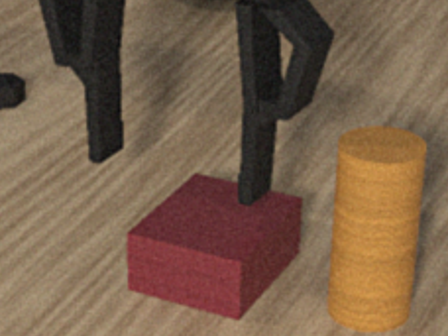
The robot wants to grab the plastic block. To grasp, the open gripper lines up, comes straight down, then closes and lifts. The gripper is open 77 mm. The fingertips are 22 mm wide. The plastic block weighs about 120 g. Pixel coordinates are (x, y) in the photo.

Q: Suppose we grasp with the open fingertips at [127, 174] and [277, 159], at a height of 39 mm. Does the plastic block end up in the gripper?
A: No
